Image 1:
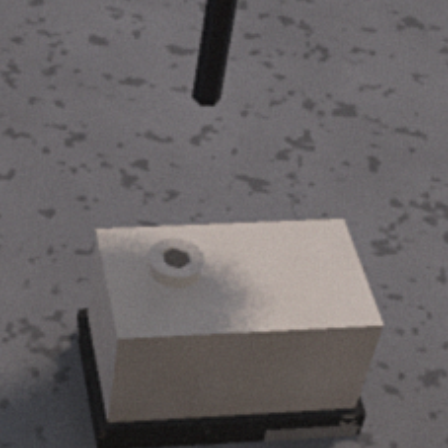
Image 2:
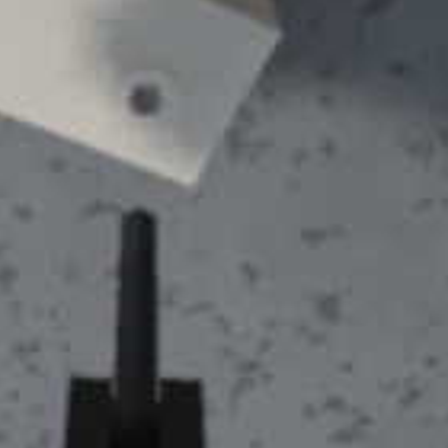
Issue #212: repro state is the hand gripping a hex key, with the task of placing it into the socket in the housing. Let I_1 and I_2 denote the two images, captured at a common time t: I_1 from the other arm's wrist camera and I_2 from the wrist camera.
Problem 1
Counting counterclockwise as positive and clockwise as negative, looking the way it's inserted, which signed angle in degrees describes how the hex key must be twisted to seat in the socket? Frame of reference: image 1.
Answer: -24°

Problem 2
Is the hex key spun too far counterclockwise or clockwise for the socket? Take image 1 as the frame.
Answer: Counterclockwise

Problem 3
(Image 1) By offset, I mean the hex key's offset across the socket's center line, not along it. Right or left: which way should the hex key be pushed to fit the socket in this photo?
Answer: It should be pushed to the left.

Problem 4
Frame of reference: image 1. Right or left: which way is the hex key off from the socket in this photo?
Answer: It's off to the right.

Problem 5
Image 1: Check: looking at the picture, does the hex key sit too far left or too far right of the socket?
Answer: Too far right
